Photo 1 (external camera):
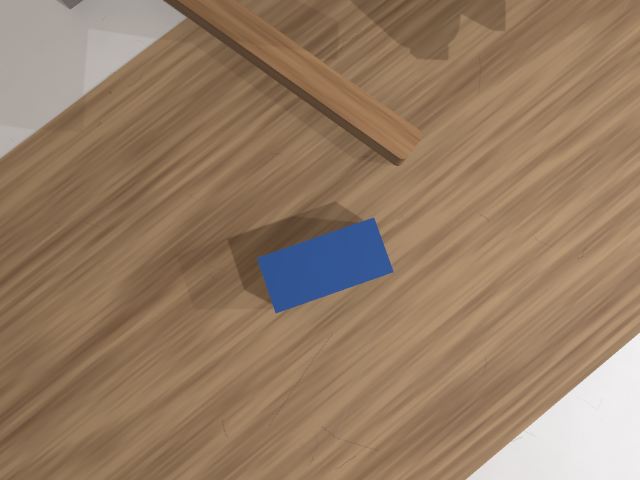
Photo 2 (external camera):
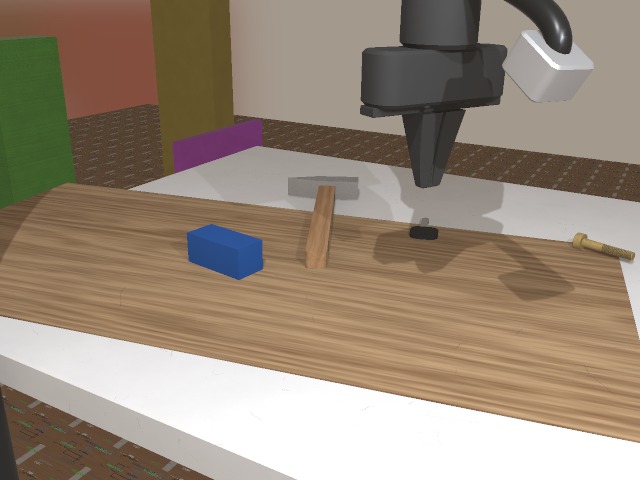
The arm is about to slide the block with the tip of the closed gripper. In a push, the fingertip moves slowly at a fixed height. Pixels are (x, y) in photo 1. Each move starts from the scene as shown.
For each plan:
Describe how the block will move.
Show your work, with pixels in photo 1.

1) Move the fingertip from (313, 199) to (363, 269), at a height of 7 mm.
Center of mass: (325, 265)
Looking along the push, its line passes 16 mm left of the center of mass.
Pushing on the left turns it clockwise.
Answer: It slides, and turns clockwise by about 50° (seen from above).

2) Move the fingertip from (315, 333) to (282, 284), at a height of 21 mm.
Center of mass: (325, 265)
Looking along the push, its line passes 24 mm left of the center of mass.
Pushing on the left turns it clockwise.
Answer: It slides, and turns clockwise by about 35° (seen from above).

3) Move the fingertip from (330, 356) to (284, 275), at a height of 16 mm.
Center of mass: (325, 265)
Looking along the push, its line passes 21 mm left of the center of mass.
Pushing on the left turns it clockwise.
Answer: It slides, and turns clockwise by about 40° (seen from above).

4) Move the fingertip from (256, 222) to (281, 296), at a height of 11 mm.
Center of mass: (325, 265)
Looking along the push, its line passes 28 mm right of the center of mass.
Pushing on the right turns it counterclockwise.
Answer: It slides, and turns counterclockwise by about 45° (seen from above).

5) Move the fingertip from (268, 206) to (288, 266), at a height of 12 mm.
Center of mass: (325, 265)
Looking along the push, its line passes 19 mm right of the center of mass.
Pushing on the right turns it counterclockwise.
Answer: It slides, and turns counterclockwise by about 30° (seen from above).
